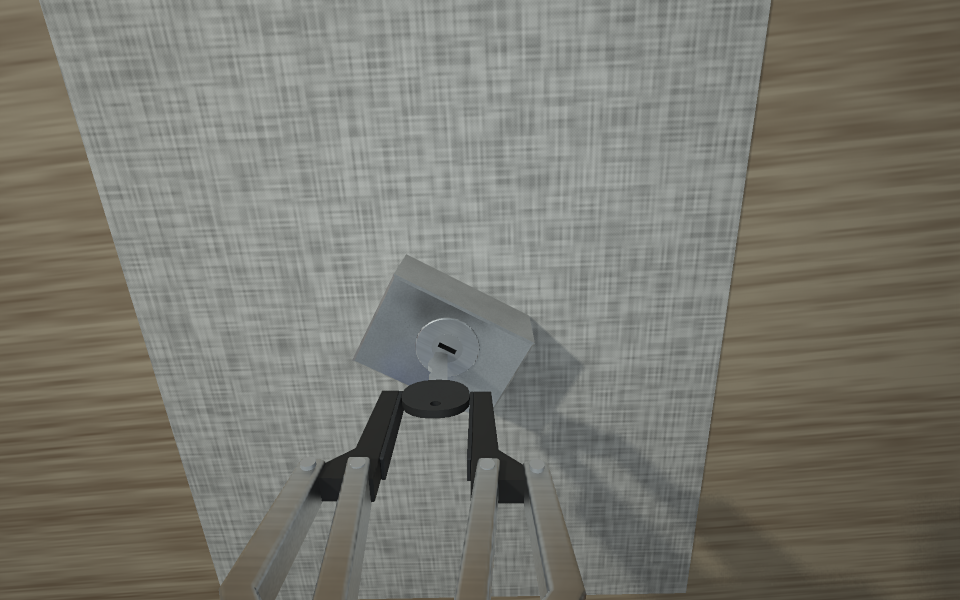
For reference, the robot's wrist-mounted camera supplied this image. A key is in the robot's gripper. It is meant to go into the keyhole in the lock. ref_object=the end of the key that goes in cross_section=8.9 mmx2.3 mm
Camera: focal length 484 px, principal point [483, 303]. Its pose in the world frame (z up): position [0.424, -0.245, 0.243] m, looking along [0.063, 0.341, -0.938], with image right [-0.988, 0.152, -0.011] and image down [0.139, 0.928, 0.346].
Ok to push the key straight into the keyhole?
Not yet. Swing the key's back end 4° left and 5° away from the camera, pivoting on its tip. Twist it 27° clockwise, as seen from its back end. Shift the key 3.6 mm right and 3.8 mm toward the camera. Then guide it straight in.
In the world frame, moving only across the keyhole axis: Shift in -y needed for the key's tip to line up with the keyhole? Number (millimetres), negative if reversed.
2.3
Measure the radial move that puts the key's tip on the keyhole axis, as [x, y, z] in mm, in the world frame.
[-4.7, -2.3, 0.0]
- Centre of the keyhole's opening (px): [447, 348]
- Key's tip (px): [438, 354]
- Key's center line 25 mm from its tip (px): [437, 376]
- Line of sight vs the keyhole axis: 26°
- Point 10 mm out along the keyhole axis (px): [445, 357]
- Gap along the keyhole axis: 0.3 mm
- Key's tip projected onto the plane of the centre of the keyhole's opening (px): [438, 353]
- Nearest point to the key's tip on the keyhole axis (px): [447, 348]
